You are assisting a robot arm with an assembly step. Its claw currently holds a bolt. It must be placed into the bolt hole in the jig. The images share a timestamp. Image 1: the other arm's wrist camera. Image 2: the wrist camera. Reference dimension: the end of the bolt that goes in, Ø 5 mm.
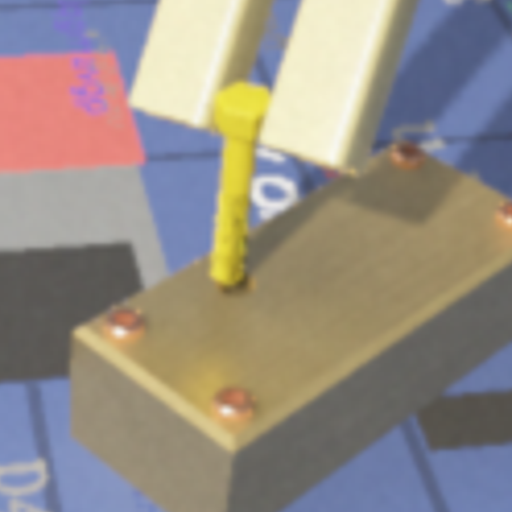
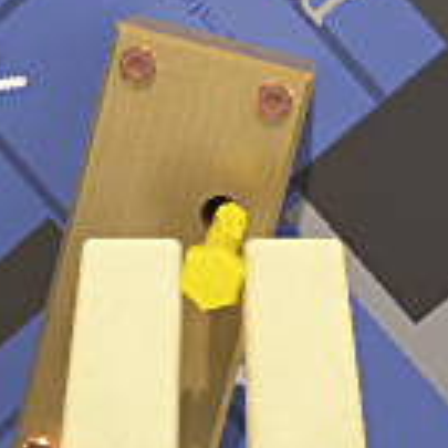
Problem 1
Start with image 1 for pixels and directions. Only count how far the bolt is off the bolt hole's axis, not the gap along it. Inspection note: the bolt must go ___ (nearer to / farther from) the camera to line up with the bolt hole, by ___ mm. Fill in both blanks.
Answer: Nearer to, 0.9 mm

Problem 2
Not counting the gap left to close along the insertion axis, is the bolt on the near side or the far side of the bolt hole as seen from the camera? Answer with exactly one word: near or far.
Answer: far

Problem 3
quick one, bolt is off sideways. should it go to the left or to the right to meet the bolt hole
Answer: to the right
